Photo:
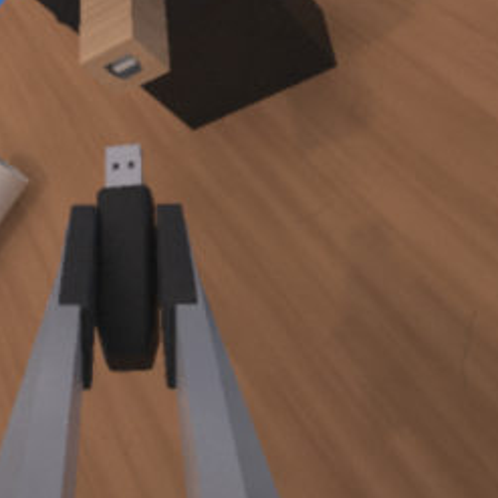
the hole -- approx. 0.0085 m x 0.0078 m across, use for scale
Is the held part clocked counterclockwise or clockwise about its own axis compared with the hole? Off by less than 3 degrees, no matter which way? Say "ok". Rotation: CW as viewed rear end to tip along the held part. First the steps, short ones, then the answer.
Across its tip, its midline runs from (108, 154) to (142, 151)
Matched to the hole, that would run from (112, 159) to (139, 147)
So it's rolled about 28° clockwise
Final answer: Clockwise

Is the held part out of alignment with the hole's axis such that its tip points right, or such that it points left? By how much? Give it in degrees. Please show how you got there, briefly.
Tip at (125, 153)
30 mm back along its center line: (127, 272)
If it were straight, that would be at (129, 271)
The difference has a component of 1.5 px left
At about 4.74 px/mm, that's 1.5 / 4.74 = 0.3 mm
Its rear end leans asin(0.3 / 30) = 1° that way, so its tip points right
Final answer: Right, 1 degree
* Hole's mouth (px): (124, 67)
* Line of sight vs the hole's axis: 49 degrees
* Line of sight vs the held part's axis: 57 degrees
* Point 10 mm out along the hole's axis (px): (125, 98)
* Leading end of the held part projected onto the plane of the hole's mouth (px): (123, 64)
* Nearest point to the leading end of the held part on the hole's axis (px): (127, 157)
